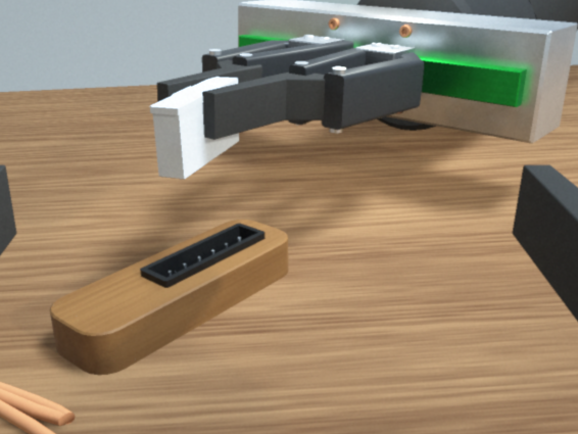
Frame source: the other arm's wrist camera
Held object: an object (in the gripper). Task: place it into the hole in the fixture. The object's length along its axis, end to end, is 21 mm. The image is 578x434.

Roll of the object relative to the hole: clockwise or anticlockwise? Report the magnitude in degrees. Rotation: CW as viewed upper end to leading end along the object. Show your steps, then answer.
Across its leading end, its midline runs from [190, 156] to [213, 159]
Matched to the hole, that would run from [192, 155] to [211, 160]
So it's rolled about 20° anticlockwise
=> anticlockwise, 20°
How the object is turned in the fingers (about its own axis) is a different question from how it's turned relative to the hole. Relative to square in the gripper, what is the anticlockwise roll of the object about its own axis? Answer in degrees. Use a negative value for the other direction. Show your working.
Across its leading end, its midline runs from [190, 156] to [213, 159]
Square in the fingers, that would run from [192, 155] to [211, 160]
So it's rolled about 16° anticlockwise
=> 16
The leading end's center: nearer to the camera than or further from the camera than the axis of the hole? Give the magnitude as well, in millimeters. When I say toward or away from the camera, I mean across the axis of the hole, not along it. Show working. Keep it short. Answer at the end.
Leading end at [201, 158], hole at [205, 249]
Gap along the axis ≈ 25.7 mm
Pushed straight in, it lands at [207, 231]
Its miss has a component of 17.7 px further from the camera
Scale that way ≈ 1.31 px/mm
Offset = 17.7 / 1.31 = 13.5 mm
=> further, 13.5 mm
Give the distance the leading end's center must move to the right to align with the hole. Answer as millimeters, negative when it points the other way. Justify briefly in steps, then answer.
Leading end at [201, 158], hole at [205, 249]
Gap along the axis ≈ 25.7 mm
Pushed straight in, it lands at [207, 231]
Its miss has a component of 3.0 px to the right
Scale that way ≈ 3.11 px/mm
Offset = 3.0 / 3.11 = 1.0 mm
=> -1.0
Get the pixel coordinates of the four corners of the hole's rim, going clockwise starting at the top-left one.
[147, 268], [239, 225], [258, 232], [166, 277]
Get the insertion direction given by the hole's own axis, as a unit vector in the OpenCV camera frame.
[0.03, 0.92, 0.38]
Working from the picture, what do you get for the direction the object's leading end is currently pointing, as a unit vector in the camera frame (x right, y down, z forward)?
[0.03, 0.92, 0.38]
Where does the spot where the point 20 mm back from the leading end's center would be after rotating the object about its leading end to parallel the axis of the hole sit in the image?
[197, 96]
